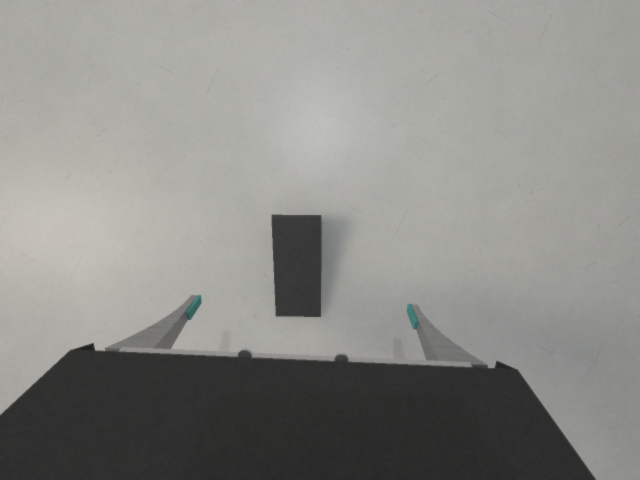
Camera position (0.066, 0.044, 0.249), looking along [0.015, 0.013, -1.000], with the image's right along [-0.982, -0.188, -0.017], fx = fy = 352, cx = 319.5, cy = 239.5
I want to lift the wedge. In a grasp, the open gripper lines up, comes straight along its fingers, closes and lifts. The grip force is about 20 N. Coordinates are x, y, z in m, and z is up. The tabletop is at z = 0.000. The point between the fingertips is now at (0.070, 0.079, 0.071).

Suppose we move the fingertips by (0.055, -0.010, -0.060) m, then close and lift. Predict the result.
A finger hits the wedge on the way in.

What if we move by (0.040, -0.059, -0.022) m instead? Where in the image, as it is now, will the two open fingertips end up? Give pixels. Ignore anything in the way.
(165, 177) and (348, 184)

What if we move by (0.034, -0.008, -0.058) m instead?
(185, 262) and (339, 268)
